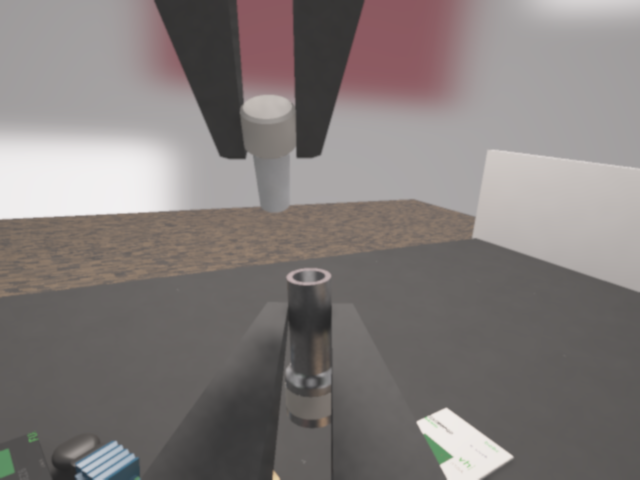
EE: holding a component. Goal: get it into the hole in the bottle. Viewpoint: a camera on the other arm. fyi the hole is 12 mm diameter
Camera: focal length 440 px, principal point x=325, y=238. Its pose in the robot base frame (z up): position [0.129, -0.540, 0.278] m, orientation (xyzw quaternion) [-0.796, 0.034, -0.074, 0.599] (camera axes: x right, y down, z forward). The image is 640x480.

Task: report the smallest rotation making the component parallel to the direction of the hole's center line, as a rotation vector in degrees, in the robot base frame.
[-28, 2, -3]

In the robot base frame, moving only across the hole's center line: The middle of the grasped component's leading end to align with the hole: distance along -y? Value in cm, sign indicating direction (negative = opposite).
0.12

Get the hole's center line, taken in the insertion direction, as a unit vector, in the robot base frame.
[0.10, 0.00, -1.00]

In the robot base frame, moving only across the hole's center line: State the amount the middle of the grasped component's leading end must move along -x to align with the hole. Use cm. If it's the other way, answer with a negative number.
-1.05

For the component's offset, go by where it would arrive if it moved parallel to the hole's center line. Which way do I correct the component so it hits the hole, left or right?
right

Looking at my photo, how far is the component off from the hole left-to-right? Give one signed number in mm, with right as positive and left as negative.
-10.6 mm

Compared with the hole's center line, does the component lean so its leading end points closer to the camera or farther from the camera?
Farther

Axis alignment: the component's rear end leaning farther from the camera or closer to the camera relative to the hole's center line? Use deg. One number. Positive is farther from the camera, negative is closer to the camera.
-28

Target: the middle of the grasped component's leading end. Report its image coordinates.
x=275, y=202

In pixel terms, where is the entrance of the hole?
x=308, y=276

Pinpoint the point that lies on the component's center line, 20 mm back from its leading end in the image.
x=271, y=153

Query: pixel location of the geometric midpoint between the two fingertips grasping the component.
x=271, y=155

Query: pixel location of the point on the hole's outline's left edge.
x=292, y=277

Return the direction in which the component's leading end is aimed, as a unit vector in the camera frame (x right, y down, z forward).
[-0.02, 0.71, 0.71]

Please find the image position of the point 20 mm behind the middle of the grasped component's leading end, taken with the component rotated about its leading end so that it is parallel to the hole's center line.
x=271, y=143
